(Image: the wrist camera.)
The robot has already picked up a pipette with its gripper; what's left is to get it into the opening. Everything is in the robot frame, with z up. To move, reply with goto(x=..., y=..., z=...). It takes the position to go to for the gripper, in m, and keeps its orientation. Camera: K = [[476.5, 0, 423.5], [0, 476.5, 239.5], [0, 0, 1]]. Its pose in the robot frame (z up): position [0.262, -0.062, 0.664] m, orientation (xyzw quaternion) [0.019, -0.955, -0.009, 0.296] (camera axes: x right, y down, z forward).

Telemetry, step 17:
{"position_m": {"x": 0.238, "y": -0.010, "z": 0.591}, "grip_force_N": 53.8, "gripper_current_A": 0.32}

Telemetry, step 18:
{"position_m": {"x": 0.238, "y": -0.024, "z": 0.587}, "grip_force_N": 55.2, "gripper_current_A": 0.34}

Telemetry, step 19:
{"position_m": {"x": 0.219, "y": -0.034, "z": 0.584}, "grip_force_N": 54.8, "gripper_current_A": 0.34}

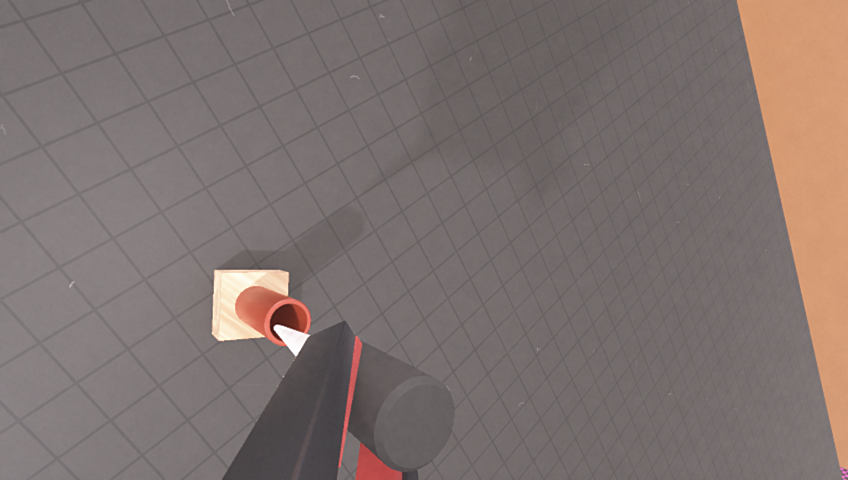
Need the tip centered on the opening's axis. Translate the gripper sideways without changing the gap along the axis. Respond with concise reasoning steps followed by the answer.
Now at {"x": 0.219, "y": -0.034, "z": 0.584}
Move by {"x": -0.010, "y": 0.002, "z": 0.000}
x: 0.219 - 0.010 = 0.209
y: -0.034 + 0.002 = -0.032
z: 0.584 + 0.000 = 0.584
Answer: goto(x=0.209, y=-0.032, z=0.584)
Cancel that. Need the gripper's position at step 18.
{"x": 0.238, "y": -0.024, "z": 0.587}
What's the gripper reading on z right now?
0.584
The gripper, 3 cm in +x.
goto(x=0.249, y=-0.034, z=0.584)
